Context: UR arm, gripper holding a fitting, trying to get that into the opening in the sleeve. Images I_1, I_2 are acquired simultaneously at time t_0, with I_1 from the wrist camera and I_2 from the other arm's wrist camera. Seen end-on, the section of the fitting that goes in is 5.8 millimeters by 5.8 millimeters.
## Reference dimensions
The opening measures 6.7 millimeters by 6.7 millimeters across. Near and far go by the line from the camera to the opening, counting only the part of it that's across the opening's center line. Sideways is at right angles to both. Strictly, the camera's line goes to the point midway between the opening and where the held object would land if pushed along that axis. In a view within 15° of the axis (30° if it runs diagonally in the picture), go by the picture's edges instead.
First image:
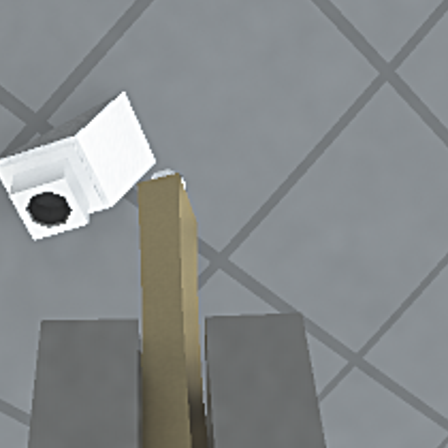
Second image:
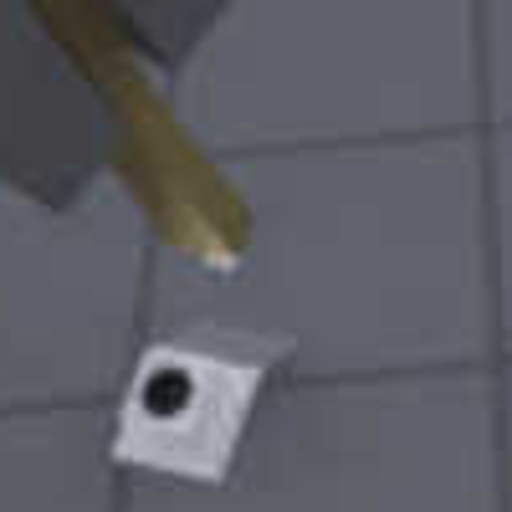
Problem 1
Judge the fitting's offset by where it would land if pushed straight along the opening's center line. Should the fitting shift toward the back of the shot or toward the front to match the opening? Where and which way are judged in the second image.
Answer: Toward the front

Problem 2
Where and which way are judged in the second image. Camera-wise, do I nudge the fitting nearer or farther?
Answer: nearer
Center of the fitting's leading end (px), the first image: (166, 184)
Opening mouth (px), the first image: (48, 209)
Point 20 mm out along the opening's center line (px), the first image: (38, 287)
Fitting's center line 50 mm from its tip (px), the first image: (174, 413)
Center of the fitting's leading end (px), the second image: (226, 248)
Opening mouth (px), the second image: (166, 392)
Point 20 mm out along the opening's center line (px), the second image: (104, 329)
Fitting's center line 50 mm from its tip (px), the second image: (68, 44)
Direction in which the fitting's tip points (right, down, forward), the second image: [0.24, 0.37, 0.90]
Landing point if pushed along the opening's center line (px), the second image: (229, 252)
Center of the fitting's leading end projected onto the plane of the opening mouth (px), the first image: (166, 180)
